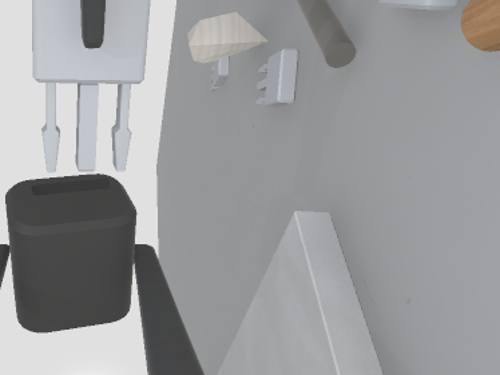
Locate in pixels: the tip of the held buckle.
(85, 168)
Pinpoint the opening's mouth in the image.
(71, 186)
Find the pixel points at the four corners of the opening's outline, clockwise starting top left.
(30, 185), (107, 177), (112, 188), (33, 195)
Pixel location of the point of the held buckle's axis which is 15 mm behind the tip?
(87, 110)
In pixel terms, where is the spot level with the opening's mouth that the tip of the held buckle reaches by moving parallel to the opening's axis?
(85, 207)
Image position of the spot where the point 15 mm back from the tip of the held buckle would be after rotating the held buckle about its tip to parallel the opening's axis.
(85, 112)
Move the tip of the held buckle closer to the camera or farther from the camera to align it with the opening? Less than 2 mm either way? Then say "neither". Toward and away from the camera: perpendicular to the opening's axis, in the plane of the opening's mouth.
farther
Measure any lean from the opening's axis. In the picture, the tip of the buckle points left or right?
left
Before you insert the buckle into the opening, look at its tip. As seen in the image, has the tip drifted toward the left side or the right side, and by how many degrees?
The left side, 2 degrees
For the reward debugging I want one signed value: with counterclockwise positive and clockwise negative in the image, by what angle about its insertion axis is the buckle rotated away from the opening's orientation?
-5°
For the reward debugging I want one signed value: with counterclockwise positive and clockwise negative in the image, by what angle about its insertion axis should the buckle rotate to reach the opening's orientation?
5°
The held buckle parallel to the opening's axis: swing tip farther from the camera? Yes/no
yes
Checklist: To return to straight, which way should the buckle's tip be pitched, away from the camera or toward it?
The tip should be pitched 6° away from the camera.
